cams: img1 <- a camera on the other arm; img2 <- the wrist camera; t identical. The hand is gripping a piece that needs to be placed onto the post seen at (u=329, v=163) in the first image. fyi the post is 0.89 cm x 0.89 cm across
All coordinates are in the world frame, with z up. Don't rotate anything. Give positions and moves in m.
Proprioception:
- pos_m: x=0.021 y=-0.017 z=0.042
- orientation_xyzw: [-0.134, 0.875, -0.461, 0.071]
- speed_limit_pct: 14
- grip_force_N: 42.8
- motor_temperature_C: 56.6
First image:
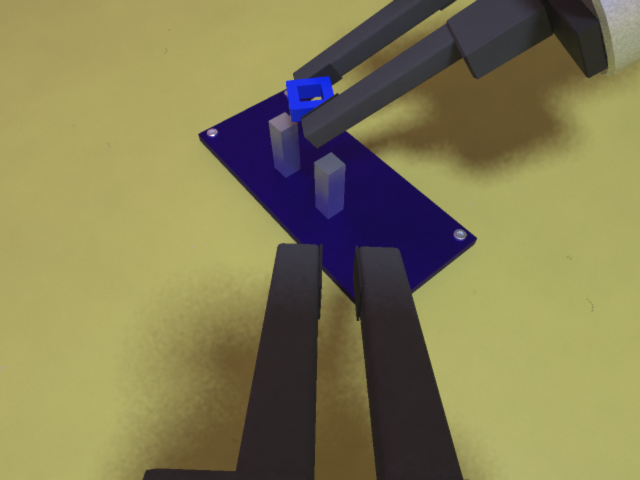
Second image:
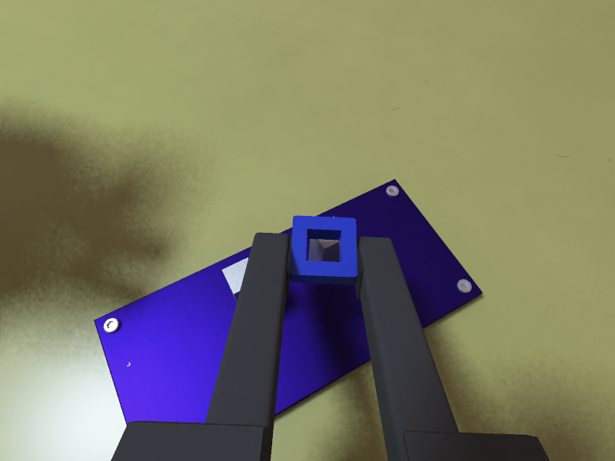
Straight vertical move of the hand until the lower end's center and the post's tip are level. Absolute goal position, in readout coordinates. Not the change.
x=0.021 y=-0.017 z=0.033
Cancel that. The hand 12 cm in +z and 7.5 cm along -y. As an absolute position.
x=0.021 y=-0.092 z=0.162
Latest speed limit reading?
14%
